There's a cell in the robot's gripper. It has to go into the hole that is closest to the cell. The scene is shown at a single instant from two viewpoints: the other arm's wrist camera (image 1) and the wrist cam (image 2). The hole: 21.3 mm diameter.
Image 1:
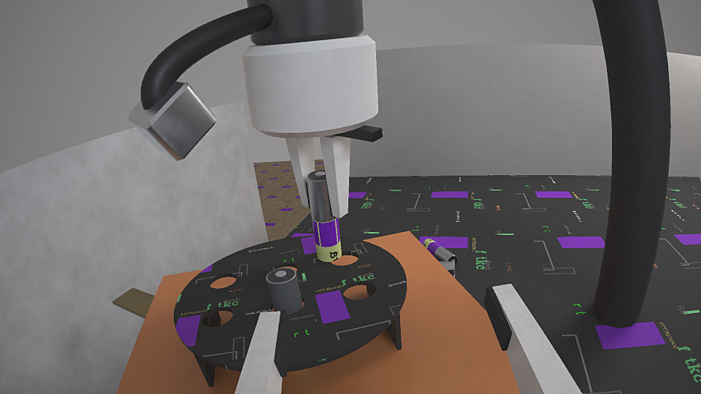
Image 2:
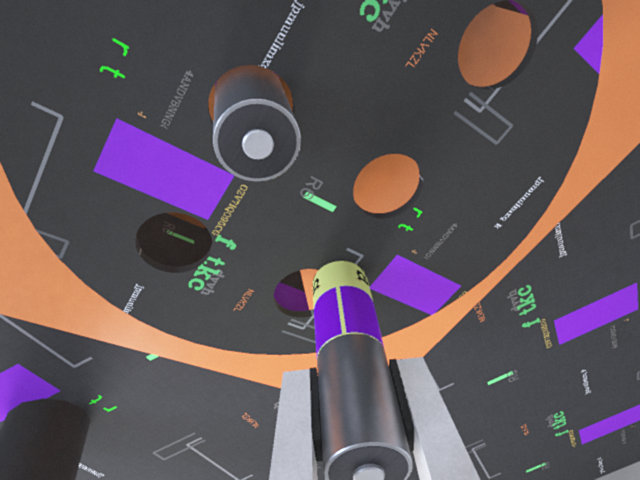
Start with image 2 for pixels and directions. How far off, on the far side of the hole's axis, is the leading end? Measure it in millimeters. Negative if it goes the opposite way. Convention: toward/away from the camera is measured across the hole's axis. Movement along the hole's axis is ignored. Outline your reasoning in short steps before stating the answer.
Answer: Image 2: leading end at (339, 283), hole at (305, 294)
Image 1: leading end at (329, 255), hole at (344, 258)
Let g be the gap along the axis, d the offset away from image 2's camera, and s the offset to the right in image 2
s ≈ 12.0 mm
In image 2 it looks -0.7 mm out along the axis: 0.68 g + 0.74 d - 0.04 s = -0.7
In image 1 it looks 3.9 mm out along the axis: 0.88 g + 0.38 d + 0.27 s = 3.9
Solving: g = 1.5 mm, d = -1.6 mm
So: -1.6
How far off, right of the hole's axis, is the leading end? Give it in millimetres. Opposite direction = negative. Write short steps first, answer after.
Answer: Leading end at (339, 283), hole at (305, 294)
Gap along the axis ≈ 1.4 mm
Pushed straight in, it lands at (339, 281)
Its miss has a component of 36.1 px right
Scale that way ≈ 3.01 px/mm
Offset = 36.1 / 3.01 = 12.0 mm
So: 12.0
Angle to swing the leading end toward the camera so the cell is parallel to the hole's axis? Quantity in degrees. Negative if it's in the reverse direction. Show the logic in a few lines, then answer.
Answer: If it were straight, the cell would be seen about 42° from end-on
It's seen about 36° from end-on
Its back end leans 42 - 36 = 6° toward the camera, so its leading end points away from the camera
So: 6
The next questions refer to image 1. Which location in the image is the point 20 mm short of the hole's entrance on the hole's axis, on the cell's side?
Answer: (341, 233)
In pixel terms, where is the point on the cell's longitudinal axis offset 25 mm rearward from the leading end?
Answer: (325, 226)
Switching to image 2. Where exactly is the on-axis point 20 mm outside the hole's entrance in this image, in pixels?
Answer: (315, 338)
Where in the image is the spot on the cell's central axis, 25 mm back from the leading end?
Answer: (347, 336)
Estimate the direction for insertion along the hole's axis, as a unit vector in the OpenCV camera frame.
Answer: [-0.18, -0.56, 0.81]
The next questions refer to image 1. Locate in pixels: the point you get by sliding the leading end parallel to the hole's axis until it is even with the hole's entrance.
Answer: (329, 256)
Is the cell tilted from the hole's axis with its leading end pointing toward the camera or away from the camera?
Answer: Away
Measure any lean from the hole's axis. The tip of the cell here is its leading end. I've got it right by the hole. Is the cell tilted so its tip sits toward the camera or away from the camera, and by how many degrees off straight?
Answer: Tip away from the camera, 9°
